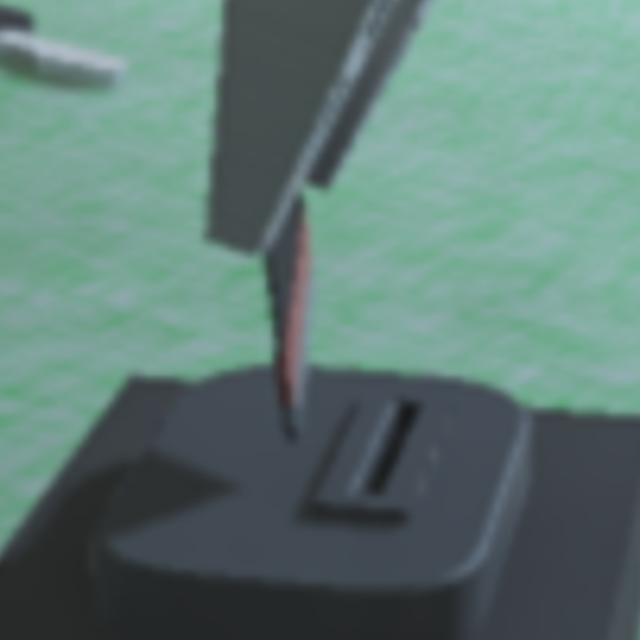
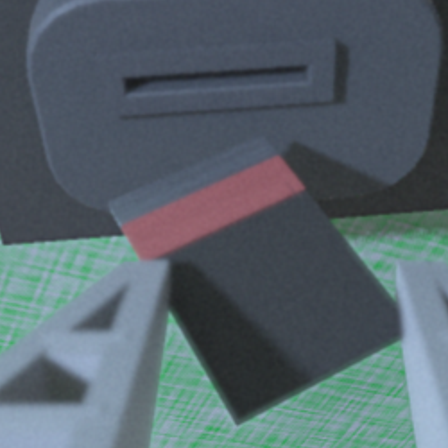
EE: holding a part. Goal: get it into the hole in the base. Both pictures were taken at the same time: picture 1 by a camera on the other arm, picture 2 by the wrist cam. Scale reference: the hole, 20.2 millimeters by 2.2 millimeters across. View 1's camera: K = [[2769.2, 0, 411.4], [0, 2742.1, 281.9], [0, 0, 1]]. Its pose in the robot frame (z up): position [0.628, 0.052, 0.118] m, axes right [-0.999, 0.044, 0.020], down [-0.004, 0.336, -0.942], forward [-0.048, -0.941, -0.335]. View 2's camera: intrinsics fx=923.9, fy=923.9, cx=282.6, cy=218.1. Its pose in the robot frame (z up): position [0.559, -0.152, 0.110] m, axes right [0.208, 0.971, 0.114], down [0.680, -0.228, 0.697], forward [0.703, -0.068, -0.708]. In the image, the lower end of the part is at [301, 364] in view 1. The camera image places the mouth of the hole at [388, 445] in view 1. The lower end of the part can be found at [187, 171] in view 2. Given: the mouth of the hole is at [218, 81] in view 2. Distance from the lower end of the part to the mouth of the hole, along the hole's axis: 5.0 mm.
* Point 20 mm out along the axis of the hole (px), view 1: [392, 221]
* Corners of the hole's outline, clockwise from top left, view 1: [396, 400], [421, 402], [380, 493], [353, 491]
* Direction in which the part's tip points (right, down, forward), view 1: [0.07, 0.75, 0.66]
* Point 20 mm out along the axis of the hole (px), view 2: [231, 206]
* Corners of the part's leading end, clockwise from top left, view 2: [107, 202], [261, 134], [262, 141], [110, 208]
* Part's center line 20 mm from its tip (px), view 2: [271, 292]
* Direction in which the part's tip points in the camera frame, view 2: [-0.48, -0.63, 0.61]
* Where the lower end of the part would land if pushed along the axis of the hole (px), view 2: [185, 142]
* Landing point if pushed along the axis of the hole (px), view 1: [300, 418]

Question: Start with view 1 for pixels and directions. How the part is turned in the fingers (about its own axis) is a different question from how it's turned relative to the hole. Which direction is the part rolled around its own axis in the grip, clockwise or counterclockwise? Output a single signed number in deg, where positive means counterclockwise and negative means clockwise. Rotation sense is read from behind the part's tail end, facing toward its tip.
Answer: 5

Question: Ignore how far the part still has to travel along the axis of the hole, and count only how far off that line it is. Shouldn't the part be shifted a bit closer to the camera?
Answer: Yes

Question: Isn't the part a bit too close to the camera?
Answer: No

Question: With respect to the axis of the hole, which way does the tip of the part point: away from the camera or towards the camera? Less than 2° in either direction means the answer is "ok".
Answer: Away

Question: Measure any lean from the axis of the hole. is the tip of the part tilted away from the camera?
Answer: yes

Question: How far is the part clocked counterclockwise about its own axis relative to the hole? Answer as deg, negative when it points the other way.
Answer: 6

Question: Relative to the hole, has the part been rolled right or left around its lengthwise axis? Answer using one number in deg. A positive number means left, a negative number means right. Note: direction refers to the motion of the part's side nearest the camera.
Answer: -6

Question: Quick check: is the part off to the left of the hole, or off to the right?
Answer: It's off to the left.

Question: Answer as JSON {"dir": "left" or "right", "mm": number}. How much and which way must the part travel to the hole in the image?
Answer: {"dir": "right", "mm": 7.5}

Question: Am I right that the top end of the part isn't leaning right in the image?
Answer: Yes
